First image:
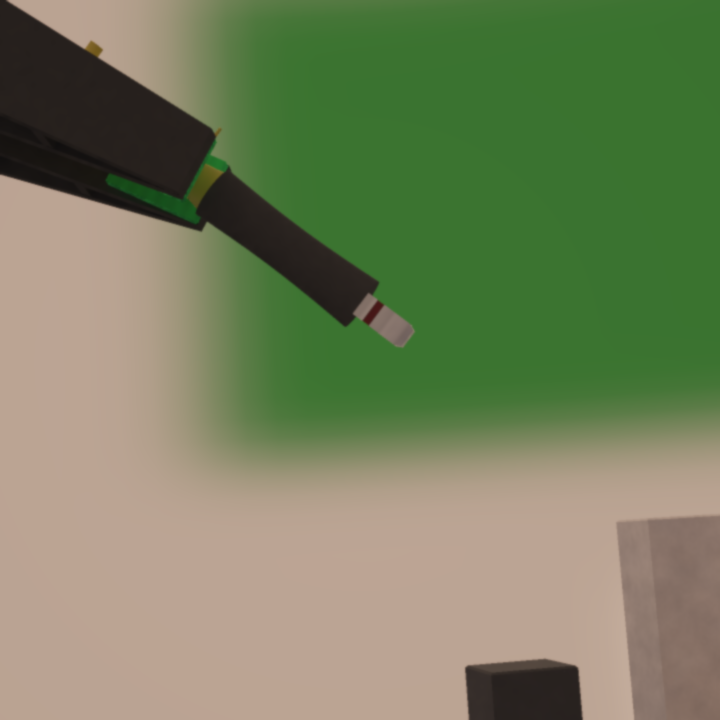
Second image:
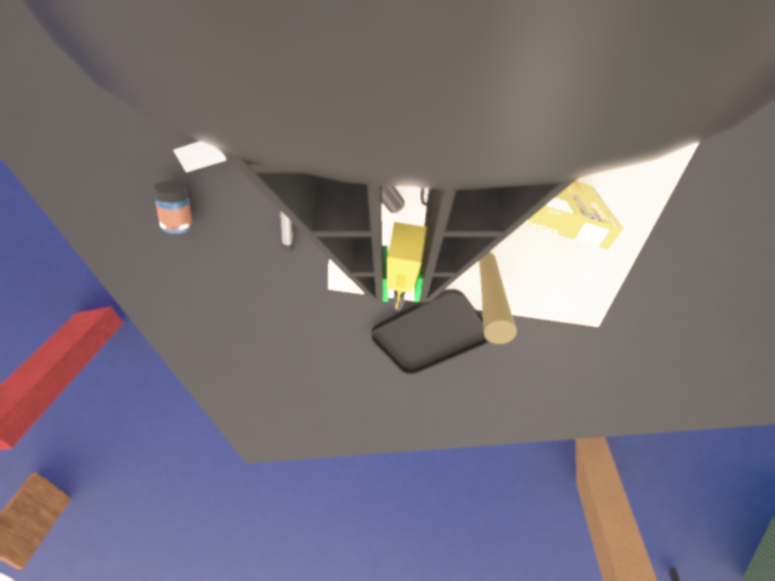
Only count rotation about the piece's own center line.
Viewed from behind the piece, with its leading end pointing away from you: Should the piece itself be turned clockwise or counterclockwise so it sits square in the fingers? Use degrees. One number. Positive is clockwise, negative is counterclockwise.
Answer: -9
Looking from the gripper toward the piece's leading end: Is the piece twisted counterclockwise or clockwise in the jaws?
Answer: Clockwise
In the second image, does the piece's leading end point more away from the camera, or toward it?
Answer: Away
